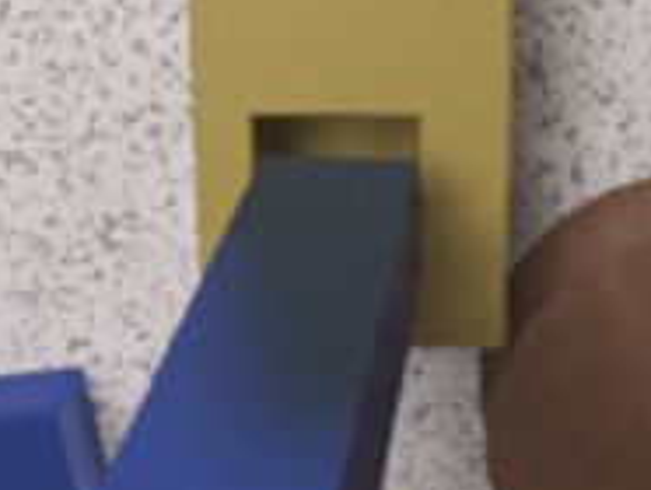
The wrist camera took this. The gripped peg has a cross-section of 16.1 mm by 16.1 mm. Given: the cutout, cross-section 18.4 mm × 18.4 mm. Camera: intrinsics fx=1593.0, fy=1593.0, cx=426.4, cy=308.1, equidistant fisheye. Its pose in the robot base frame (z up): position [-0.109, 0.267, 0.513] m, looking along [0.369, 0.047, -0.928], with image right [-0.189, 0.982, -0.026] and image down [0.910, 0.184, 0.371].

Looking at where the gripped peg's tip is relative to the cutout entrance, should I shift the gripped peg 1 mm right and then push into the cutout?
Not yet. That move goes the wrong way. Tilt the gripped peg's back end 4° to the near side, pivoting on its tip. Move the gripped peg 1 mm left. Then push it straight in.
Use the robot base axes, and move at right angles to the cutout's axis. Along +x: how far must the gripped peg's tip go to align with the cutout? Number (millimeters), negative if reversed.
0
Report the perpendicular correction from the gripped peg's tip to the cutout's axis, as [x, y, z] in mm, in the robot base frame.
[0.2, -1.4, 0.0]
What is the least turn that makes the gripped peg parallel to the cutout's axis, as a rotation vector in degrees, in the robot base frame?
[-2, -4, 0]
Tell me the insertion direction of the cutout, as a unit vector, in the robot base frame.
[0.00, 0.00, -1.00]
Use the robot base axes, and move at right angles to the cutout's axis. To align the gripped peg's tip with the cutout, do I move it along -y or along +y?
-y
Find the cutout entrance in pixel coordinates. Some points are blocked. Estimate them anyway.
[336, 197]
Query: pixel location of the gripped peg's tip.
[342, 226]
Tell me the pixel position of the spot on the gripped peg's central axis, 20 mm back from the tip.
[315, 309]
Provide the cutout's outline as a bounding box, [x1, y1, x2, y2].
[251, 116, 419, 275]
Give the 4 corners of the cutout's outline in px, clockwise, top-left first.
[251, 116], [419, 117], [419, 275], [256, 273]
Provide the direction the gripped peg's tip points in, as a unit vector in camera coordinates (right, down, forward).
[0.08, -0.43, 0.90]
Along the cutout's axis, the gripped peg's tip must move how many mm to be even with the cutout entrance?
10 mm
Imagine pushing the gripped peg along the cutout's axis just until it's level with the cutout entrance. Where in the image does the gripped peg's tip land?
[349, 197]
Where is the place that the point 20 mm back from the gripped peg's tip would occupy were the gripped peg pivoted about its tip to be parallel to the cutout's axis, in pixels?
[326, 296]
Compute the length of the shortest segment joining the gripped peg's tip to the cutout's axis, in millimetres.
1
